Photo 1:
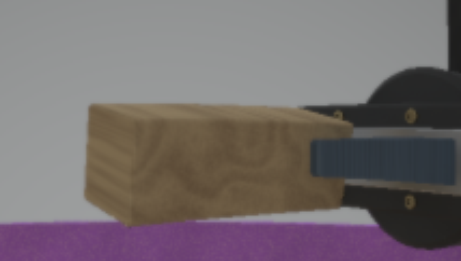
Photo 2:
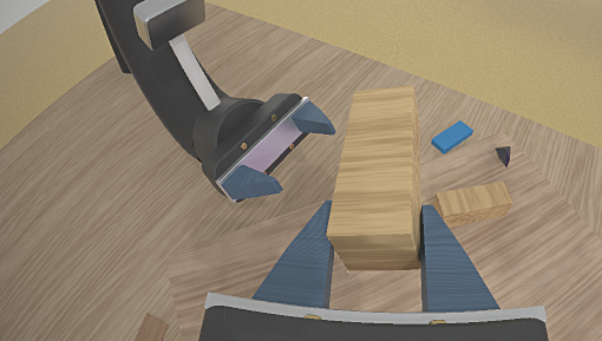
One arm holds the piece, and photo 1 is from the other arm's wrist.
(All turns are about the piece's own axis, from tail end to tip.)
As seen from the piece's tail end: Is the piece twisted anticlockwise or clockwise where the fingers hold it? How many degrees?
12.7° anticlockwise
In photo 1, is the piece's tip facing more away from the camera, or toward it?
toward
